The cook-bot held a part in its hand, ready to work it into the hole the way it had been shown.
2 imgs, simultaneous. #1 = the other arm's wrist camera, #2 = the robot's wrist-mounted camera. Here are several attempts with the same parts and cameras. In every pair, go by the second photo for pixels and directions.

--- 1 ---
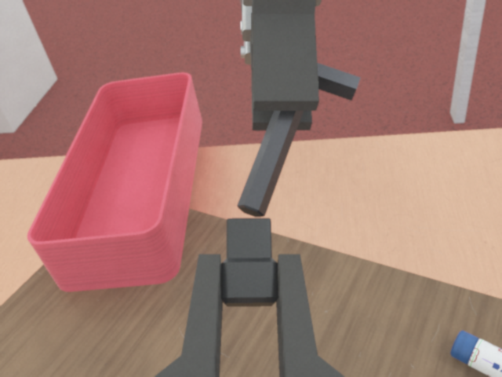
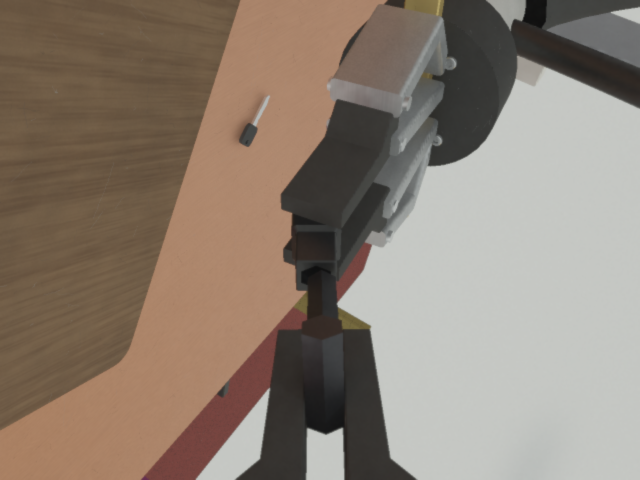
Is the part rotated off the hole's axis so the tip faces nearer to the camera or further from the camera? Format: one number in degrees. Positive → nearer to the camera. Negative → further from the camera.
-21

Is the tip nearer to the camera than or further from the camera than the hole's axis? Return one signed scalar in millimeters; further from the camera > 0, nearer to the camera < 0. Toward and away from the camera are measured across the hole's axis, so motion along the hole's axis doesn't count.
-0.5
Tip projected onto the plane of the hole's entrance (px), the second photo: [322, 276]
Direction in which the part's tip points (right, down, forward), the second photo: [-0.01, -0.42, 0.91]
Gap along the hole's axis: 2.7 mm

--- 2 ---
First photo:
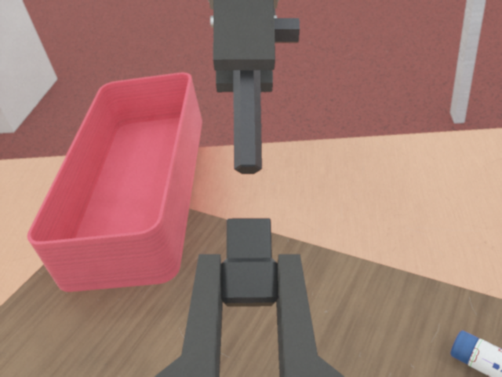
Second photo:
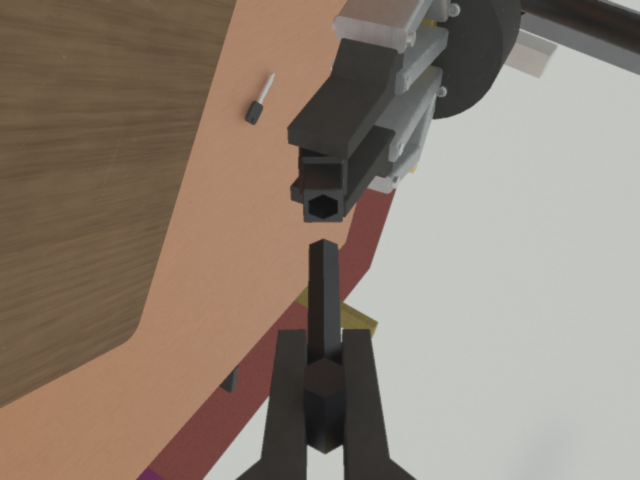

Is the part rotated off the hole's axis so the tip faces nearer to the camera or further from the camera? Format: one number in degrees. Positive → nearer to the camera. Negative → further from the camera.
0

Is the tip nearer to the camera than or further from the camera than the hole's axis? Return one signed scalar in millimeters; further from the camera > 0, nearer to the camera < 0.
0.0
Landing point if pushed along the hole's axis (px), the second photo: [323, 207]
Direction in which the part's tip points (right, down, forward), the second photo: [0.00, -0.71, 0.70]
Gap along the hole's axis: 16.6 mm

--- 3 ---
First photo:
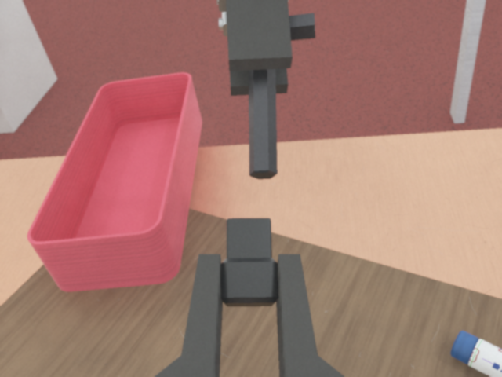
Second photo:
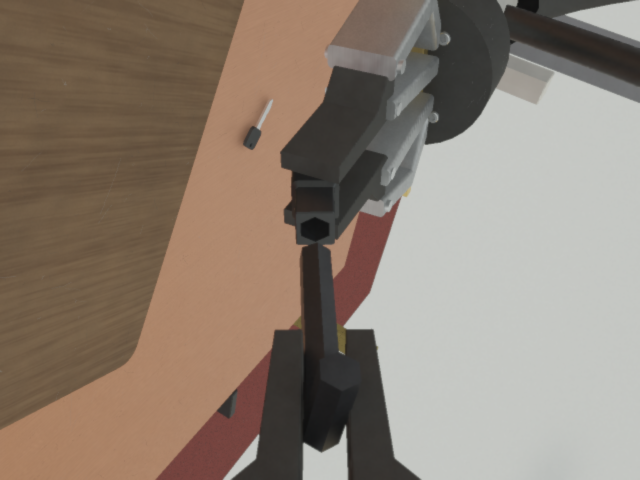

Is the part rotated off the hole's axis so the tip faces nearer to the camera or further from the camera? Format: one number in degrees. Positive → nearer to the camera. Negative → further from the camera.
-1

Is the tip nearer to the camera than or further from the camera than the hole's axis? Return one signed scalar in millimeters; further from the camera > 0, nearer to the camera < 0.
-4.7
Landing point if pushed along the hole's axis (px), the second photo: [315, 217]
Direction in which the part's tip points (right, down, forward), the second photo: [-0.04, -0.68, 0.74]
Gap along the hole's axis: 14.7 mm
